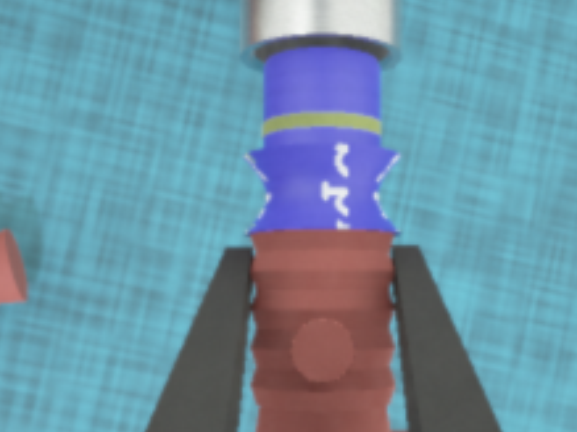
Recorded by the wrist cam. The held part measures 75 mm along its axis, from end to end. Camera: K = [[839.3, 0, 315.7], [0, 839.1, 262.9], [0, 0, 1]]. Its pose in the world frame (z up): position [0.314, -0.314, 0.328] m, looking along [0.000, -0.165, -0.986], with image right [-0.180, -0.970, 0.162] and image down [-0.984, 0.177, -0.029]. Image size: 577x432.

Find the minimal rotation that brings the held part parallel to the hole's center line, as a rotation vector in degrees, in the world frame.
[0, 0, 0]
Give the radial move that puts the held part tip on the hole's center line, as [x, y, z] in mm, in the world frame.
[0.0, 0.1, 0.0]
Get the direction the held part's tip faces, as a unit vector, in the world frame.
[0.98, -0.18, -0.02]
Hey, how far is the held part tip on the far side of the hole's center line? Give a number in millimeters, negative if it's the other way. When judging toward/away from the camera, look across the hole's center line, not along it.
0.1
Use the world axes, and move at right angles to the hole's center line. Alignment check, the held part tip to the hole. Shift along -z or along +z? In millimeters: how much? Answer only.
0.0 mm
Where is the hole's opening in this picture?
[321, 58]
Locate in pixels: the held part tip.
[321, 64]
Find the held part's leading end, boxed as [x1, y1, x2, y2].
[266, 47, 377, 78]
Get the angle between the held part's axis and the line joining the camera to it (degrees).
74°
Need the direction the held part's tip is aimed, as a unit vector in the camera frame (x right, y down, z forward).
[0.00, -1.00, 0.04]
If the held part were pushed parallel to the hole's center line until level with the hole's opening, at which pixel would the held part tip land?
[321, 59]
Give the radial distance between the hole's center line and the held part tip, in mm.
0.1 mm
